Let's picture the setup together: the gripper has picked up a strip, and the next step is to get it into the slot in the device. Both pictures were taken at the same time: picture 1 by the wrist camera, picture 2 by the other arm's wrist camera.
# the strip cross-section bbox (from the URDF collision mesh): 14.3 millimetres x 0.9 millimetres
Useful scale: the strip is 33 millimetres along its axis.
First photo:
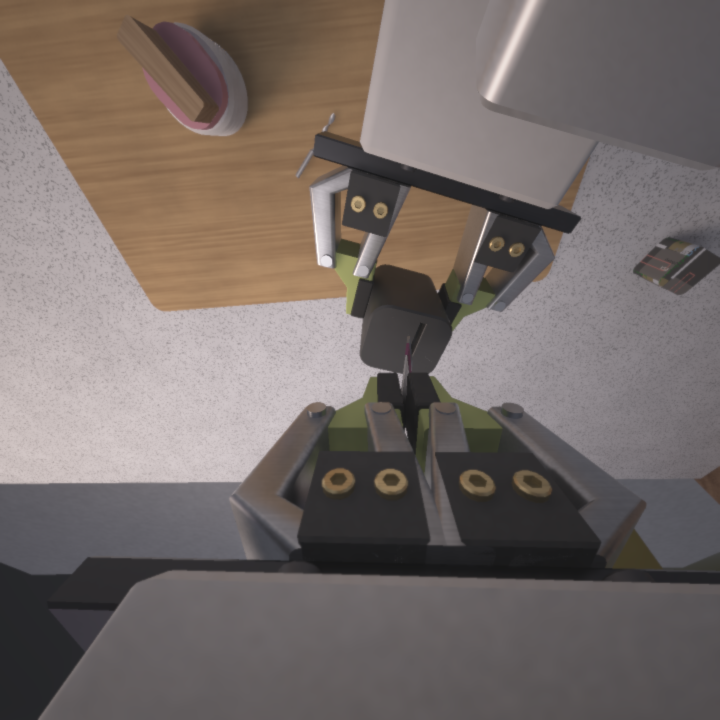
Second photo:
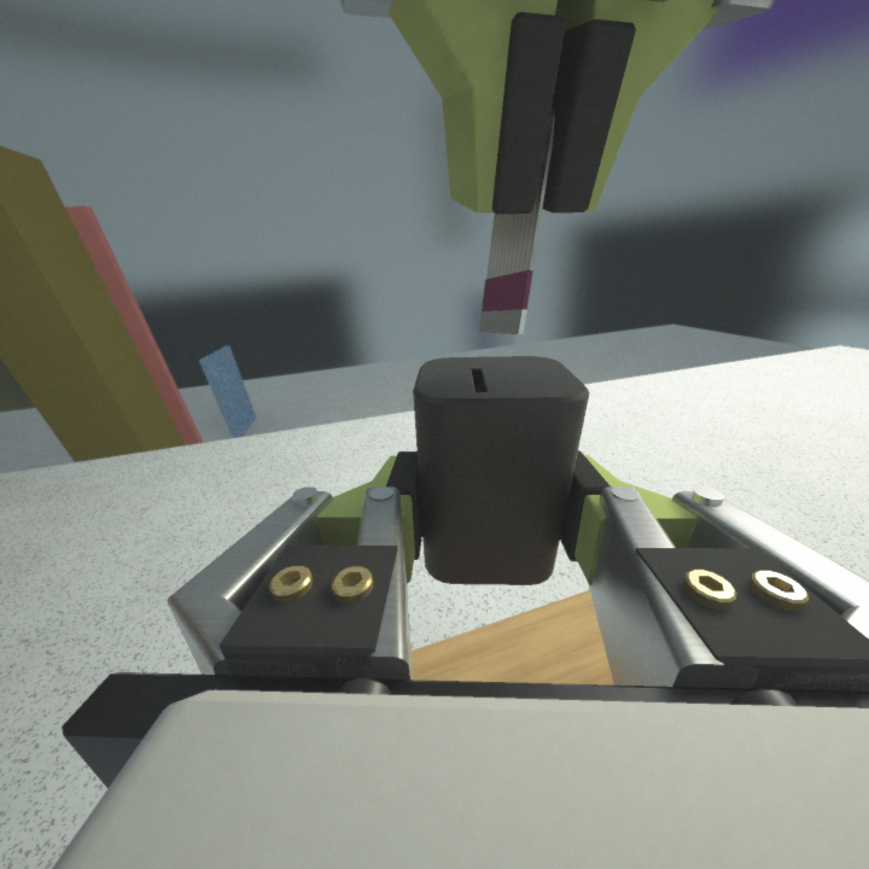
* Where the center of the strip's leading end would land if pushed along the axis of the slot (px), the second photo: [496, 379]
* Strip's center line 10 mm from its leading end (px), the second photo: [506, 275]
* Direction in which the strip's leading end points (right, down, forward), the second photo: [-0.09, 0.95, 0.31]
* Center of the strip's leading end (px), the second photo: [498, 333]
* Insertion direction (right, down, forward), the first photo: [0.04, -0.62, 0.79]
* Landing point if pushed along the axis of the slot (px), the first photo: [408, 337]
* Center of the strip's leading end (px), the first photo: [410, 350]

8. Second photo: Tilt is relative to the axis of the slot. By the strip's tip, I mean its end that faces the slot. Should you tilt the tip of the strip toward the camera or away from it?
away

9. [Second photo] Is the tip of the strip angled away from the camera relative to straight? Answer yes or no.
no
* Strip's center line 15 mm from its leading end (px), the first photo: [406, 380]

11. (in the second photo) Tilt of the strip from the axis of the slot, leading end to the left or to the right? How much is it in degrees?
Left, 5°

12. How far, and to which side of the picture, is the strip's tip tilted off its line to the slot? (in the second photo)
5° to the left
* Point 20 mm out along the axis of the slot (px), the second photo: [481, 269]
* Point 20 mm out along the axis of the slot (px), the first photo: [422, 371]
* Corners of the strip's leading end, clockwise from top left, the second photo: [478, 332], [518, 334], [522, 334], [482, 332]

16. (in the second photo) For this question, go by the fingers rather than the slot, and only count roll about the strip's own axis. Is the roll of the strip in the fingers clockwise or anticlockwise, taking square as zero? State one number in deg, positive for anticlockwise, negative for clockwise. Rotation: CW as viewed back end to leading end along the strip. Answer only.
9

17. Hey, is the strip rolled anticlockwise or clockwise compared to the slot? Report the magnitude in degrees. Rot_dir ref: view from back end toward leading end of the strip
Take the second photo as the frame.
Anticlockwise, 24°
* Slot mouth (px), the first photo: [416, 340]
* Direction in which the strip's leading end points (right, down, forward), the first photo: [0.19, -0.72, 0.67]
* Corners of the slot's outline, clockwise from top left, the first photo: [420, 323], [426, 324], [412, 355], [407, 354]
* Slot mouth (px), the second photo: [478, 379]

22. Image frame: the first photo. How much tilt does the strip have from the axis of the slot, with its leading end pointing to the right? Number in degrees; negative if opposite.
11

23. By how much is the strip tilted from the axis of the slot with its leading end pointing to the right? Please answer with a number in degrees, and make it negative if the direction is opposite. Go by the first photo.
11
